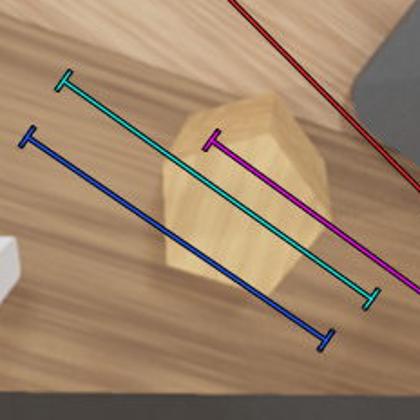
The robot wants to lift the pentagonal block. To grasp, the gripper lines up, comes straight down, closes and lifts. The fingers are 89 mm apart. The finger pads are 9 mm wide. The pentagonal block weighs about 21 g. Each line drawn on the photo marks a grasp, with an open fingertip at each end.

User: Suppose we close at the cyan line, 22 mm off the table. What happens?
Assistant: It's held firmly, and lifts cleanly.
